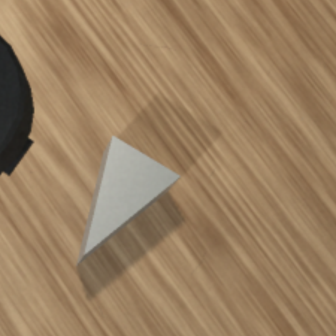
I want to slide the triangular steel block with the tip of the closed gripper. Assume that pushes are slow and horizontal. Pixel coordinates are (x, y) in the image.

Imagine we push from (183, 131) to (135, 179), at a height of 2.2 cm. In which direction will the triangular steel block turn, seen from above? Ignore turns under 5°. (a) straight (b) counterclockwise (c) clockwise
a
